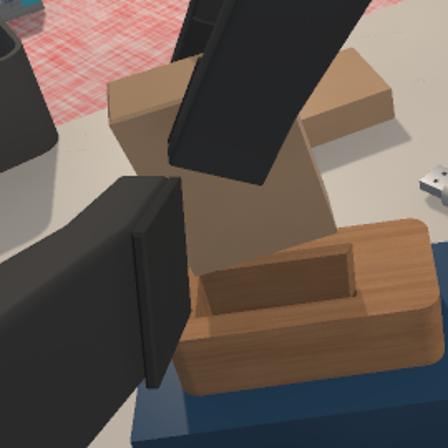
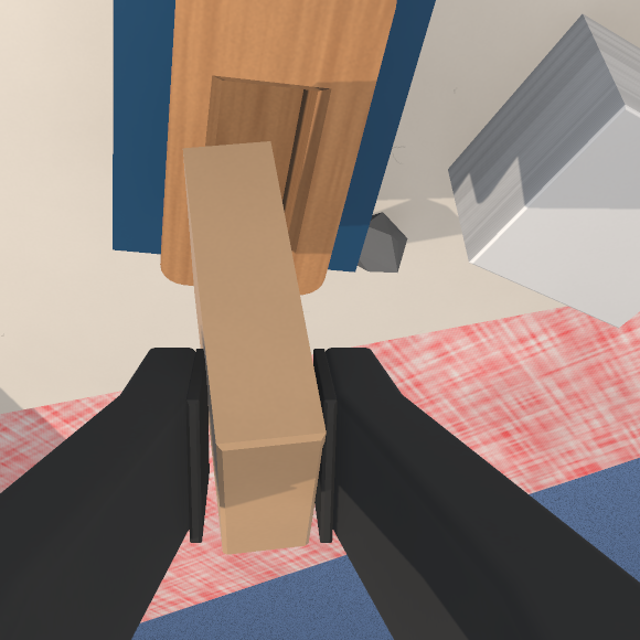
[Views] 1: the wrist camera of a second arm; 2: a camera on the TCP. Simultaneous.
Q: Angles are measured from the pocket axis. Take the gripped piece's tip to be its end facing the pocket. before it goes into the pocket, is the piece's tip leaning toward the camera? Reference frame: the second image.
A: yes
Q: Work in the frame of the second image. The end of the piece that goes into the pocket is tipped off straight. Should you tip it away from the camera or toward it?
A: away
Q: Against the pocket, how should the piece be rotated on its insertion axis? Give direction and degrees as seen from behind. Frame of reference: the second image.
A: Clockwise 7°
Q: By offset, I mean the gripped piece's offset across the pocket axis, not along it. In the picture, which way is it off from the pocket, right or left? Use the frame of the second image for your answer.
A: left
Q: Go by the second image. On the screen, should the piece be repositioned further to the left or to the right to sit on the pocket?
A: It should be repositioned further to the right.
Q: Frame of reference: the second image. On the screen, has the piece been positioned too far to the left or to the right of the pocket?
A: It has been positioned too far to the left.
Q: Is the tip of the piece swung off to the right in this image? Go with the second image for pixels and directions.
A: No.
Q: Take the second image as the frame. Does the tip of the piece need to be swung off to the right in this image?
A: Yes.
